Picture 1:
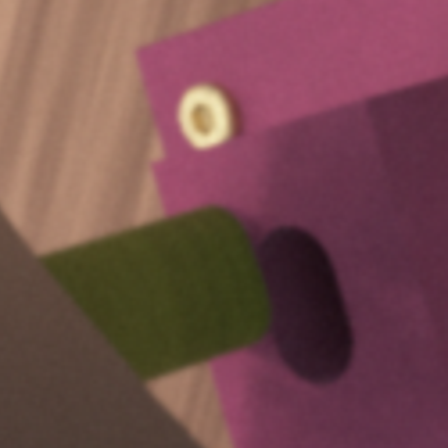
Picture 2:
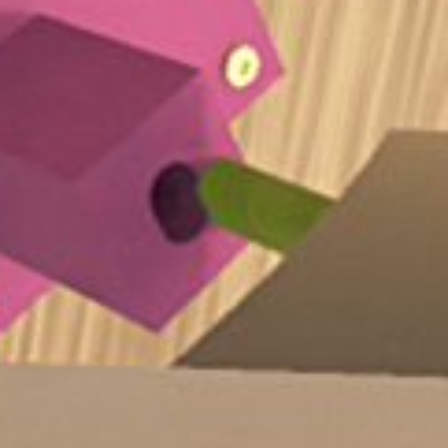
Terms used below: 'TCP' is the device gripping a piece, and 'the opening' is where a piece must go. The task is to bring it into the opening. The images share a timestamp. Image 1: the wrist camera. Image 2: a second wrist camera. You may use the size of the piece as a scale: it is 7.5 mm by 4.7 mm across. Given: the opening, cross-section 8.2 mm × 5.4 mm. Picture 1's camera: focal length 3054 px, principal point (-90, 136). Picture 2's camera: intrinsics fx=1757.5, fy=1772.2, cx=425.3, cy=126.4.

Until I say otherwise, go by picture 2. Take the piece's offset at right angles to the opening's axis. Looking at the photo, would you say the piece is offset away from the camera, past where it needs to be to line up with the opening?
Yes

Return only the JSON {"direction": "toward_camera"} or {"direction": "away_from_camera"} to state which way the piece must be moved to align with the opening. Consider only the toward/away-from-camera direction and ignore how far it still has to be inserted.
{"direction": "toward_camera"}

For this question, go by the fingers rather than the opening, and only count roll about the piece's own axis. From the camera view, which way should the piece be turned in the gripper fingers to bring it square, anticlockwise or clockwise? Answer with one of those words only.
clockwise

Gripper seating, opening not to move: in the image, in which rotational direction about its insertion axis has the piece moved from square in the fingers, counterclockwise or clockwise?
Counterclockwise

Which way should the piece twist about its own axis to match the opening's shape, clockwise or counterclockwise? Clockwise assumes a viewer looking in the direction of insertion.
clockwise

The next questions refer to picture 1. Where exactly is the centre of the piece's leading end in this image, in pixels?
(229, 275)

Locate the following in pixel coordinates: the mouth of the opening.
(303, 305)

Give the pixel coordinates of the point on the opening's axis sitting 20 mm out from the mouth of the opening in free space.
(17, 403)

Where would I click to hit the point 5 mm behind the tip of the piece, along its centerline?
(162, 296)

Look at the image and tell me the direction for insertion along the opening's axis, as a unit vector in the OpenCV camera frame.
[0.73, -0.19, 0.65]

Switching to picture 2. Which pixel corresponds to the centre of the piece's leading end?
(223, 193)

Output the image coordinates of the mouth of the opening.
(179, 203)

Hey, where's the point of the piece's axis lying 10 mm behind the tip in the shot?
(301, 224)

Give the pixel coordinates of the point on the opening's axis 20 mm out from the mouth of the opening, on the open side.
(341, 272)

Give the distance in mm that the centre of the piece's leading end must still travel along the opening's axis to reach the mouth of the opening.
0.1 mm

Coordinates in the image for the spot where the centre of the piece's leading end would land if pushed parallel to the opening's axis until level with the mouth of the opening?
(222, 192)

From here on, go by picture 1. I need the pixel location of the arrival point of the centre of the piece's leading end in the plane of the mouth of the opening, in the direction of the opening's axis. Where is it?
(231, 274)

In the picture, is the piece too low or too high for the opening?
It's too high in the picture.

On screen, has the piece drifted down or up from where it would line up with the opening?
Up
